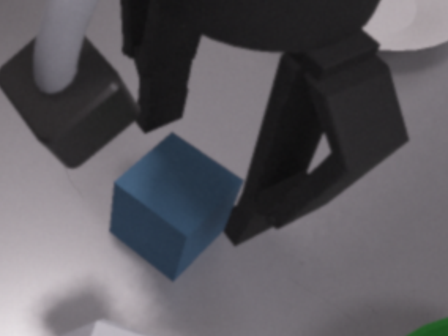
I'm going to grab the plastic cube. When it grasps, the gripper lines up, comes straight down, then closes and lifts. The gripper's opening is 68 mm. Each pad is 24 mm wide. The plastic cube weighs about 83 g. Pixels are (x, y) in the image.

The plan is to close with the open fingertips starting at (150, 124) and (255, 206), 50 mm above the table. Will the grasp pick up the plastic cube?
No.
